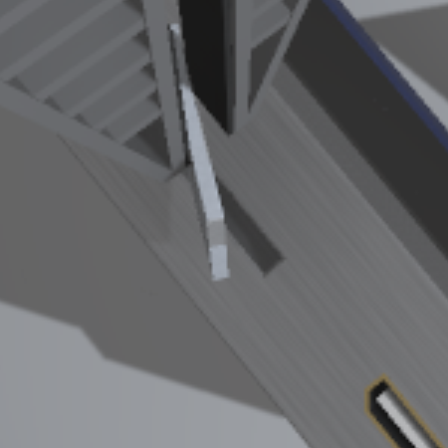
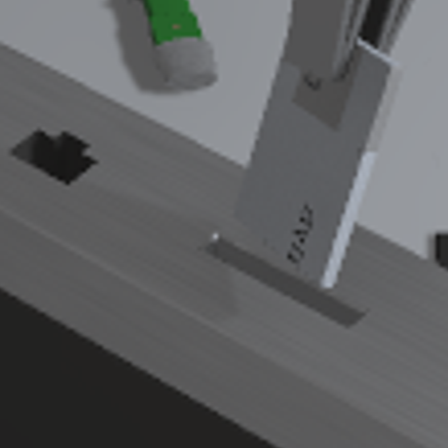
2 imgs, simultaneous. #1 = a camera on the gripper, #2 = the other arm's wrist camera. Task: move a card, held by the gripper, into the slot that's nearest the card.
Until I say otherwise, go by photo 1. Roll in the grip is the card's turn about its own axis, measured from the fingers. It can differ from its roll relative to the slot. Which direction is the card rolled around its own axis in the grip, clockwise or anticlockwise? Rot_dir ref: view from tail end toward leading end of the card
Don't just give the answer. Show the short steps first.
Across its leading end, its midline runs from [194, 199] to [208, 196]
Square in the fingers, that would run from [195, 202] to [207, 193]
So it's rolled about 25° clockwise
Answer: clockwise
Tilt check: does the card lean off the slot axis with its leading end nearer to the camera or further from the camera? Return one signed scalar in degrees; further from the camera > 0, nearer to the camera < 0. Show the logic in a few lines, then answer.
Leading end at [201, 198]
30 mm back along its center line: [192, 127]
If it were straight, that would be at [102, 212]
The difference has a component of 89.2 px nearer to the camera
At about 7.83 px/mm, that's 89.2 / 7.83 = 11.4 mm
Its tail end leans asin(11.4 / 30) = 22° that way, so its leading end points further from the camera
Answer: 22
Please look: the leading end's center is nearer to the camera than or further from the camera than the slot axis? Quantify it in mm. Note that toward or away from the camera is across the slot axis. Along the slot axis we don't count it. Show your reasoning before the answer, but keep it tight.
Photo 1: leading end at [201, 198], slot at [216, 198]
Photo 2: leading end at [280, 251], slot at [281, 278]
Let g be the gap along the axis, d the offset away from photo 1's camera, and s the offset downward in photo 1
s ≈ -0.3 mm
In photo 1 it looks 2.1 mm out along the axis: 0.38 g + 0.93 d = 2.1
In photo 2 it looks 3.8 mm out along the axis: 0.73 g - 0.26 d - 0.63 s = 3.8
Solving: g = 5.0 mm, d = 0.2 mm
Answer: 0.2 mm further
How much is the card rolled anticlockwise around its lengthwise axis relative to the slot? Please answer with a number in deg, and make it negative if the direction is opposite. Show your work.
Across its leading end, its midline runs from [194, 199] to [208, 196]
Matched to the slot, that would run from [195, 202] to [207, 193]
So it's rolled about 25° clockwise
Answer: -25
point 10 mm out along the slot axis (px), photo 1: [189, 202]
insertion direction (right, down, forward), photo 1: [0.28, -0.16, 0.95]
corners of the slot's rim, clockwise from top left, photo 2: [202, 247], [218, 233], [363, 310], [347, 325]
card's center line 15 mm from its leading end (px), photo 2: [312, 152]
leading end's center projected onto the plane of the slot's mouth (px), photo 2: [279, 277]
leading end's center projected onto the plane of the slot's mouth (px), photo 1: [214, 196]
